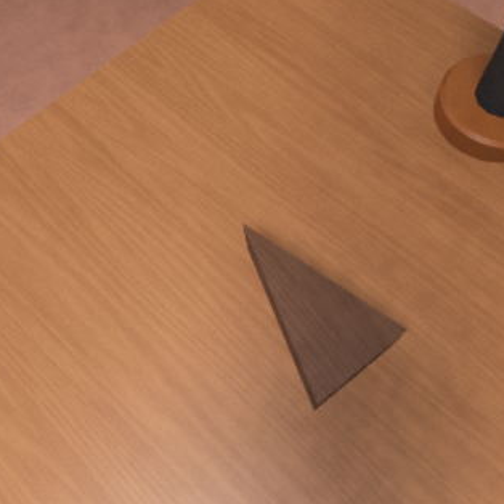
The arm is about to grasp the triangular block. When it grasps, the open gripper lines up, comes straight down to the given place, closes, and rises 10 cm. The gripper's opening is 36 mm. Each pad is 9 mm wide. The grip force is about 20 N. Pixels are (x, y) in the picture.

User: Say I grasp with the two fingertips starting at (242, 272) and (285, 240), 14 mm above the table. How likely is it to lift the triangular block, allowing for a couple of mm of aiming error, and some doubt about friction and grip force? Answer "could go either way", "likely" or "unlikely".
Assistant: likely
